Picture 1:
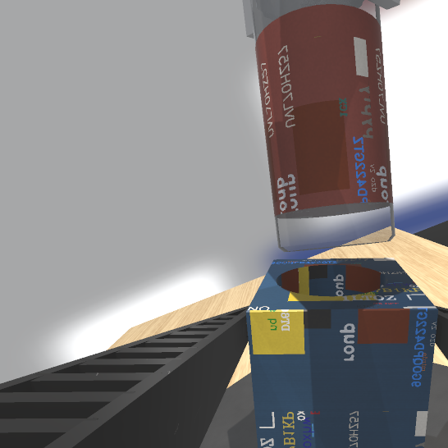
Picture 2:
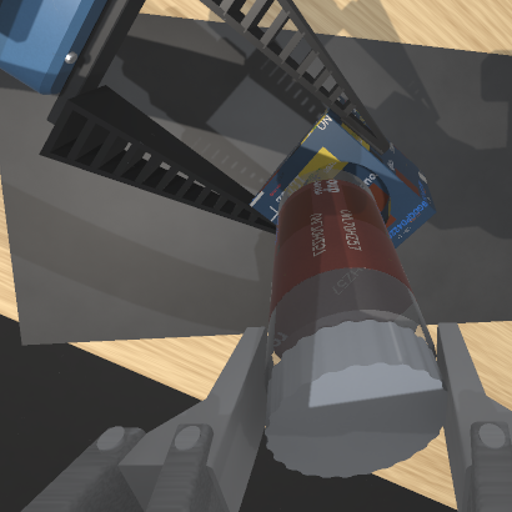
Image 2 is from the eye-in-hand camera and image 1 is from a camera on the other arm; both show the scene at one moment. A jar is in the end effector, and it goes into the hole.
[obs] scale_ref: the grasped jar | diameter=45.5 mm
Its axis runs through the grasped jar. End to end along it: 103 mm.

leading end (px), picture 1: (336, 246)
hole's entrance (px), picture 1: (331, 278)
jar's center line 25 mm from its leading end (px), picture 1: (330, 181)
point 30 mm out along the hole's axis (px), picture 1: (331, 206)
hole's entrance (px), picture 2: (345, 205)
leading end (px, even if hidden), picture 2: (327, 211)
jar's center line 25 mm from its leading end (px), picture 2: (332, 241)
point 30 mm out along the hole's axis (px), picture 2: (339, 234)
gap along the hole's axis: 15.1 mm
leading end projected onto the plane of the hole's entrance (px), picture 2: (331, 199)
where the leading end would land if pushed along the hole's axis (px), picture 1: (336, 283)
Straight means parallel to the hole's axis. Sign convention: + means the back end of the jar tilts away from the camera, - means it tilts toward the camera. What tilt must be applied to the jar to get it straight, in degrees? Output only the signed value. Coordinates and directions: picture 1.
-11
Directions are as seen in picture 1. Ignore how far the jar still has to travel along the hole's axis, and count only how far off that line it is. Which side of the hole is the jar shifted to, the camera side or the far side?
The camera side, 7.5 mm.
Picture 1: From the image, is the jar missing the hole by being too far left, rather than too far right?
No
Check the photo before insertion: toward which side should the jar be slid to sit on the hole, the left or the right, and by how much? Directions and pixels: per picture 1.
The left, 2.1 mm
